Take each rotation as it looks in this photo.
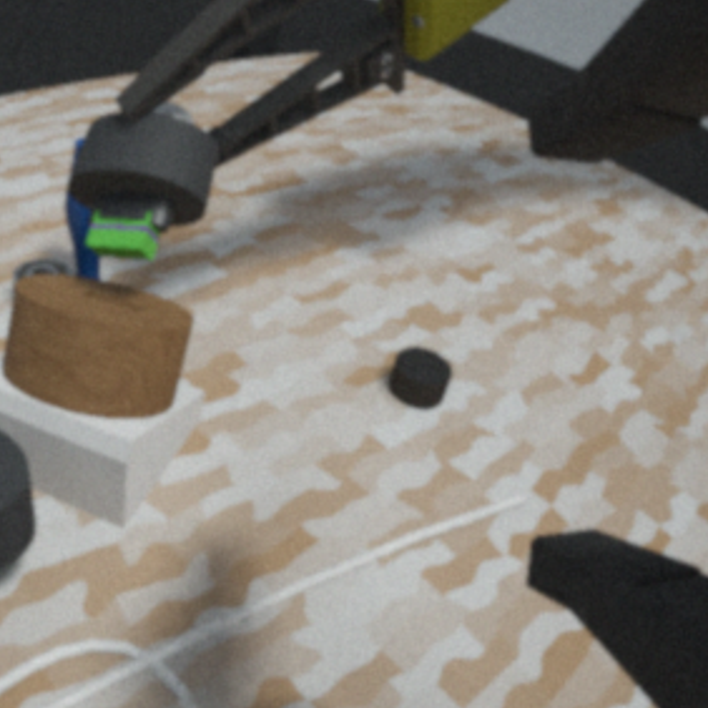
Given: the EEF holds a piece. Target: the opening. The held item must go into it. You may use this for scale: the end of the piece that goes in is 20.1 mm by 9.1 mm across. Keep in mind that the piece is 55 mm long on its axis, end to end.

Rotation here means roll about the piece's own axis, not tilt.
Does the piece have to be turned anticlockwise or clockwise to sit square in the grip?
clockwise
